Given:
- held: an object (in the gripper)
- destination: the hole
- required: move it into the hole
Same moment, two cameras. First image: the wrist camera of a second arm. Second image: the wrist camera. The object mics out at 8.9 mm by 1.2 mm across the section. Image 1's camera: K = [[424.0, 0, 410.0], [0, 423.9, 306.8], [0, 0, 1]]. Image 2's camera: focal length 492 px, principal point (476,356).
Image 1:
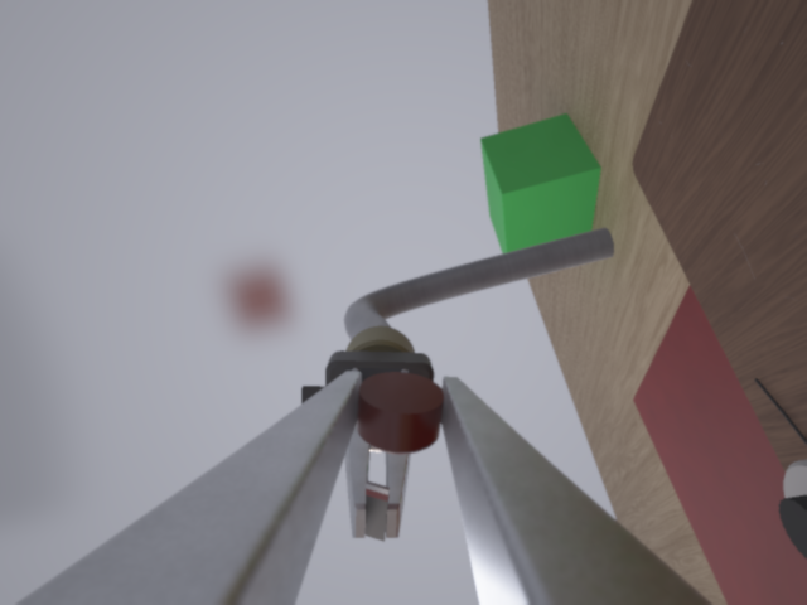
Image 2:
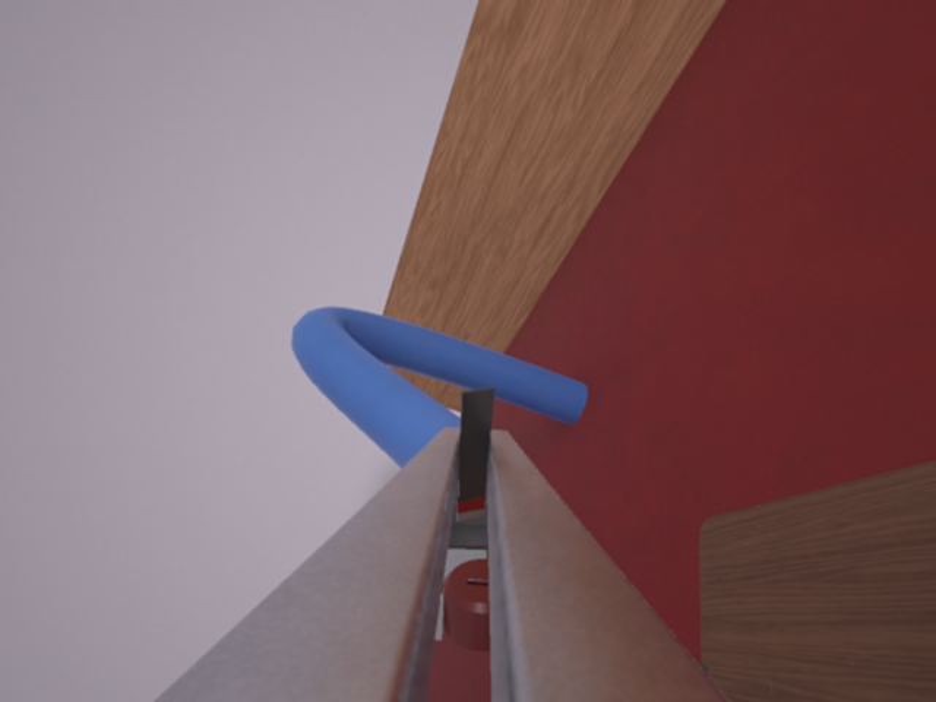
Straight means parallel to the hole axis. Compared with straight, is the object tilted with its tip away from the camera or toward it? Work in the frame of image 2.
It's tilted with its tip away from the camera.
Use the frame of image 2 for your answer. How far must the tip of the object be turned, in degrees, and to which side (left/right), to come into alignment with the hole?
2 degrees, right
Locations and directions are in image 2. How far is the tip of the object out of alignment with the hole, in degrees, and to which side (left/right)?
2 degrees, left
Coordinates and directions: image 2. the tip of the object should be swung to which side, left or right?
right
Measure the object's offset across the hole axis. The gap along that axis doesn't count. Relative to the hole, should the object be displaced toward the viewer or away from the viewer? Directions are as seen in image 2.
Away from the viewer
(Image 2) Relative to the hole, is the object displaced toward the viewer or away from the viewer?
Toward the viewer
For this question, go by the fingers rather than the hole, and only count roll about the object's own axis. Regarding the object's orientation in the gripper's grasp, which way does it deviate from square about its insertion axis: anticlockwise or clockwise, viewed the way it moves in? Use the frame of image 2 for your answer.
Anticlockwise
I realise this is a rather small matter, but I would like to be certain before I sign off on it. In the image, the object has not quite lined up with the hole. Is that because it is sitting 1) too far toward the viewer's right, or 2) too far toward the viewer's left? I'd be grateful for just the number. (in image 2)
2
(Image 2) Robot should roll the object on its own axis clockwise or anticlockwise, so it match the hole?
clockwise
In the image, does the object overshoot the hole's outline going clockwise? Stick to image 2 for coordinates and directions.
No.
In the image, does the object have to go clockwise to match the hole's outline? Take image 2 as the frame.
Yes.
